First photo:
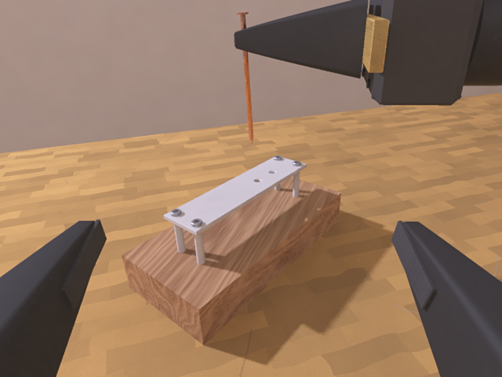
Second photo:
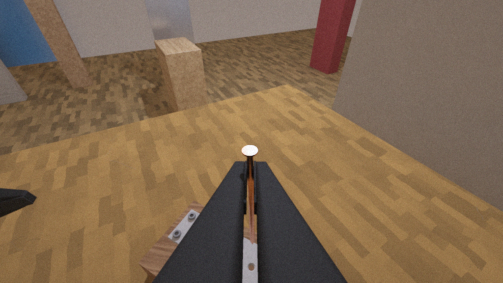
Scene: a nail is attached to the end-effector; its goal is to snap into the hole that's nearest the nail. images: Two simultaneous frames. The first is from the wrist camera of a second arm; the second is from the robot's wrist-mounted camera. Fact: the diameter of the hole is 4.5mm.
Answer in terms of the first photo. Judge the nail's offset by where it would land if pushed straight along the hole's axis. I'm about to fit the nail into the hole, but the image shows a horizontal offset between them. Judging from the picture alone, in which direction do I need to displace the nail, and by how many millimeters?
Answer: Right, 3.5 mm.
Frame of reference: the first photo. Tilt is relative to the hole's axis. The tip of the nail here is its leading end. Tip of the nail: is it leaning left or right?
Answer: Right.
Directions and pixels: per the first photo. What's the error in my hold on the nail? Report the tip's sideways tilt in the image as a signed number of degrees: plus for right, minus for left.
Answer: 2°
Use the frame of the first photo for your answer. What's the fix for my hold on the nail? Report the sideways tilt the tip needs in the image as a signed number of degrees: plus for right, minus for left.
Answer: -2°
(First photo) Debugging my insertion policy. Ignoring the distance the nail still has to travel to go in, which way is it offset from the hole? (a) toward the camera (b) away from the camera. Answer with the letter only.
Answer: b
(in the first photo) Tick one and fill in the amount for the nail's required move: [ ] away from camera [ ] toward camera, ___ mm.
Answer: Toward camera, 1.3 mm
